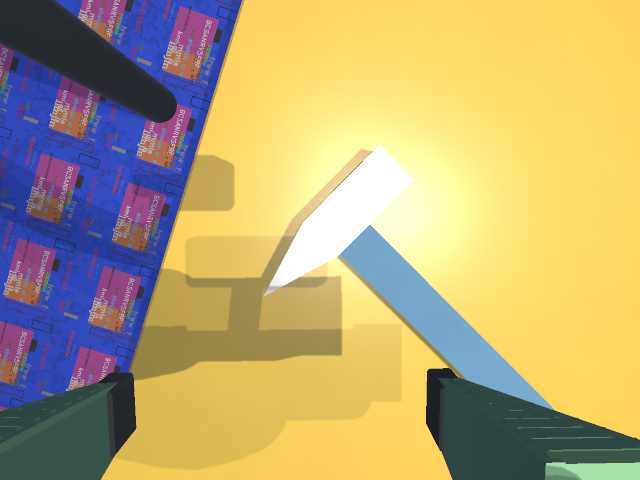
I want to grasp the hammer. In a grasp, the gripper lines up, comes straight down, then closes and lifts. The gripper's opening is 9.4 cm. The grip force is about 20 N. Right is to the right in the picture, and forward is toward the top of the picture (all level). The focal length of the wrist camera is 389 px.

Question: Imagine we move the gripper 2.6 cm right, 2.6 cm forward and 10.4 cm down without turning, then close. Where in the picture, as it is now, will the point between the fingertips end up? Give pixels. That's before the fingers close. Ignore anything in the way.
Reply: (340, 266)

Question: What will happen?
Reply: A finger hits the hammer on the way in.
